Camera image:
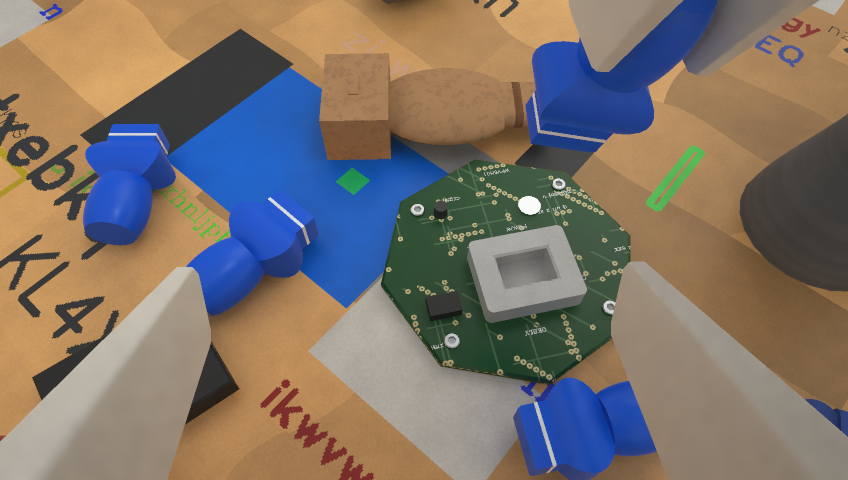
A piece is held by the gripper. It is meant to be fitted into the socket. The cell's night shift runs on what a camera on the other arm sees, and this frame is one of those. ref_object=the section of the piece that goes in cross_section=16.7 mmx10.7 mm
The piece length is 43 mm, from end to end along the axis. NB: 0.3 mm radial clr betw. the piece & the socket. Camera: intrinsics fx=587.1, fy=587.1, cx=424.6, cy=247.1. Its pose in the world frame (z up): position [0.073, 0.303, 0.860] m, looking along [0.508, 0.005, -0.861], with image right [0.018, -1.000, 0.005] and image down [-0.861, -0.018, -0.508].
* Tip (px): x=558, y=130
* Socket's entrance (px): x=526, y=266
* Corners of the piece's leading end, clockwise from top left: x=525, y=108, x=585, y=118, x=592, y=152, x=530, y=143
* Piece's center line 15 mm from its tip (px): x=592, y=88
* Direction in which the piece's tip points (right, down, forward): [-0.28, 0.42, 0.86]
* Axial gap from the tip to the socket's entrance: 57.1 mm
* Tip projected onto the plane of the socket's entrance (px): x=523, y=251
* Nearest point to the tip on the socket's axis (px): x=564, y=148
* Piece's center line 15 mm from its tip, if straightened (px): x=572, y=82
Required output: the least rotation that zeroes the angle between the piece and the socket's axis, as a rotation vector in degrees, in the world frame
[-16, 4, 0]
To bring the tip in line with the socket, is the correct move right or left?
Right
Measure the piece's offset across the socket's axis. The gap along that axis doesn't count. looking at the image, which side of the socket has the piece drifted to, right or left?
left
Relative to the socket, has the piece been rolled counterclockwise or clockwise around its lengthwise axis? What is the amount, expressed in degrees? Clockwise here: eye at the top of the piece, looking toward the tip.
Clockwise, 9.5°
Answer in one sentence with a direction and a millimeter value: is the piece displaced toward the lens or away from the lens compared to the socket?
It is displaced 4.9 mm away from the lens.
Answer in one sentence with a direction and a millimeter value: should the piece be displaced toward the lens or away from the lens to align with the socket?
It should be displaced 4.9 mm toward the lens.
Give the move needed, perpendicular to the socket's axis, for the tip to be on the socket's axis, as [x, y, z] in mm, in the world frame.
[-5.5, -0.8, 0.0]
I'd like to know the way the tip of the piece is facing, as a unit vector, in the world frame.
[0.07, 0.28, -0.96]
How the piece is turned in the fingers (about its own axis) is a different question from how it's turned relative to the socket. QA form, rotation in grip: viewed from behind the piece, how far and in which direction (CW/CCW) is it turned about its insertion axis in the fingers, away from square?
9.5° CW
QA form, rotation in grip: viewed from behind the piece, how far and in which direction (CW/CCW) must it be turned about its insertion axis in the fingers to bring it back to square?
9.5° CCW
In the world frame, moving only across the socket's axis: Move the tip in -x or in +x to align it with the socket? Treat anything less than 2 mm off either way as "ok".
-x
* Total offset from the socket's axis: 5.5 mm
